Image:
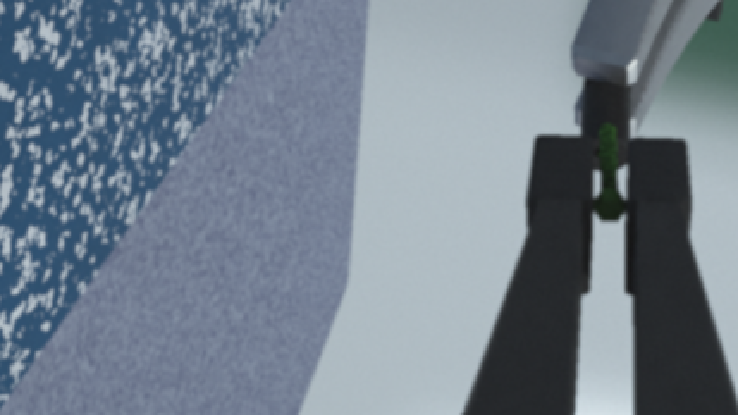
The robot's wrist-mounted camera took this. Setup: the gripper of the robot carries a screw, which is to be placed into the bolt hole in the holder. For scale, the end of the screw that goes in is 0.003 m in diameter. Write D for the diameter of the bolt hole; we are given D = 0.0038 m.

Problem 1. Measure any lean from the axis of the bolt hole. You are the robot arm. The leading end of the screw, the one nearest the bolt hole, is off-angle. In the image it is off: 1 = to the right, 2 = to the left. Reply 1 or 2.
2

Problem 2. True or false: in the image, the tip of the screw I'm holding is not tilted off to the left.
False

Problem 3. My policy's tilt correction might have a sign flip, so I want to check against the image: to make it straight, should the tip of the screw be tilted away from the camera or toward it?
The tip should be tilted toward the camera.

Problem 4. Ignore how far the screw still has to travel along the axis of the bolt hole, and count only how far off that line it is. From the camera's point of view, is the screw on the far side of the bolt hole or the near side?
The near side

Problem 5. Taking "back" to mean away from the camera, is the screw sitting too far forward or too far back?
too far forward
